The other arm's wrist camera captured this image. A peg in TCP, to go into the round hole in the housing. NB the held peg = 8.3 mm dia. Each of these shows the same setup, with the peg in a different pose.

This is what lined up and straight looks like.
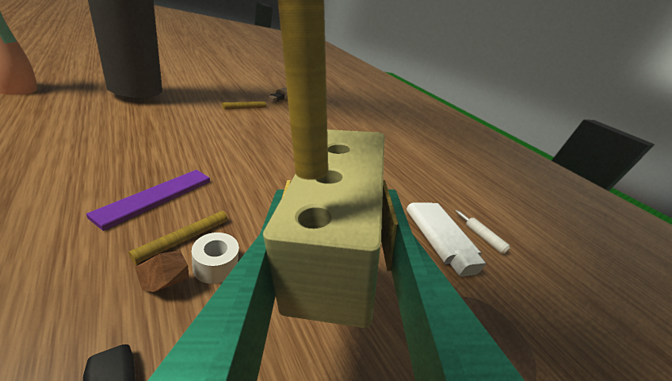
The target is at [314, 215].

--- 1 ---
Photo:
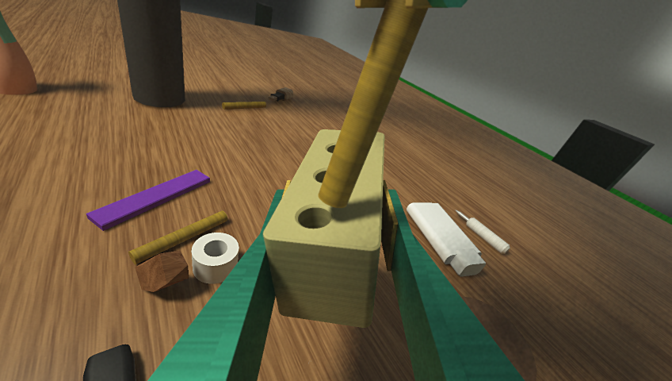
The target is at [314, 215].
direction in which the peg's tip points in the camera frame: [-0.33, 0.85, 0.41]

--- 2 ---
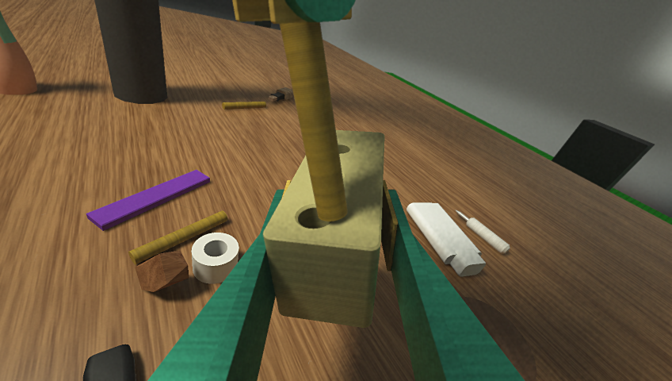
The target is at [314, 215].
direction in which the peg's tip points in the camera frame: [0.14, 0.89, 0.43]

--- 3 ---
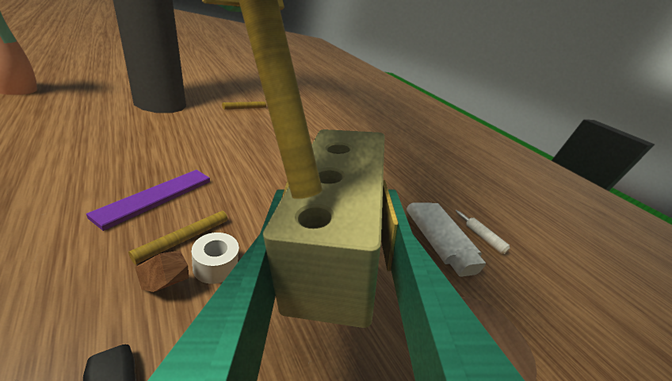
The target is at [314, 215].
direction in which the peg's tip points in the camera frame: [0.21, 0.94, 0.28]

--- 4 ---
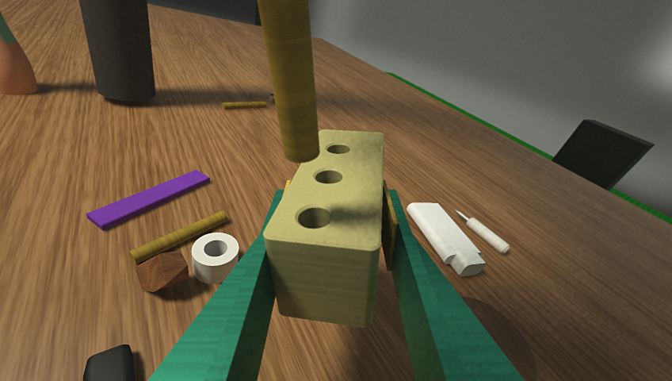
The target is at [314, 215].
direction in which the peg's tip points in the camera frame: [0.03, 0.76, 0.65]

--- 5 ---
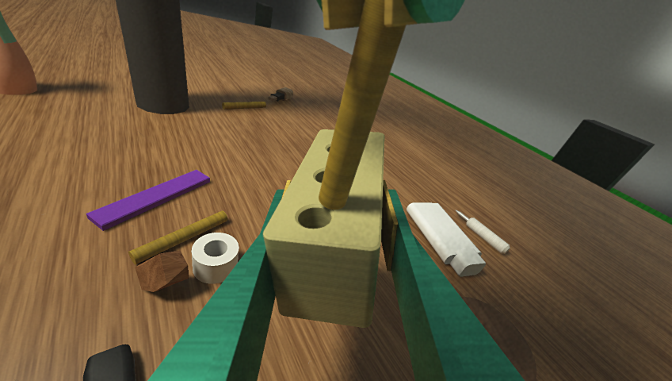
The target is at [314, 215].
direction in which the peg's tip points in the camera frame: [-0.21, 0.72, 0.67]

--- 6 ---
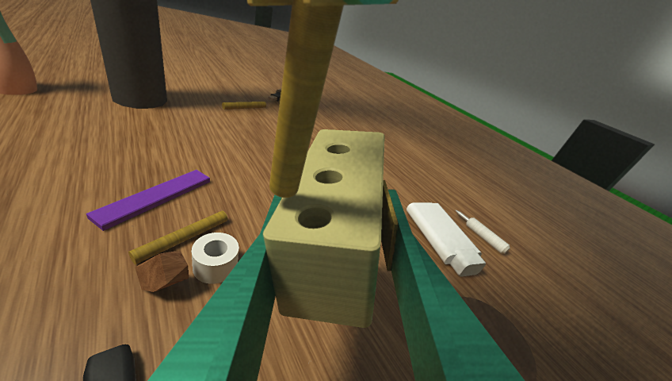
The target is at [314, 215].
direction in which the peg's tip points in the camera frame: [-0.26, 0.65, 0.72]

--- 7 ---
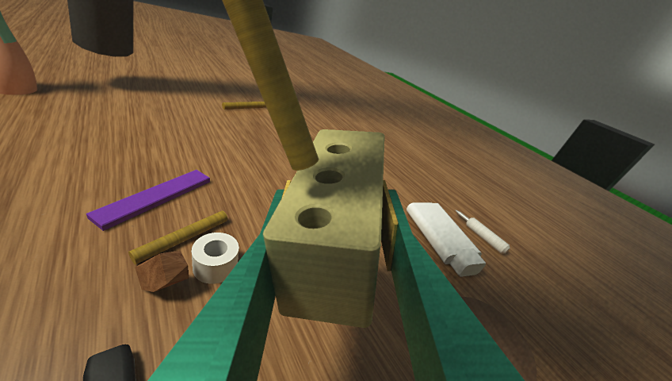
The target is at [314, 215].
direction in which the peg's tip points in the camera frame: [0.28, 0.83, 0.48]
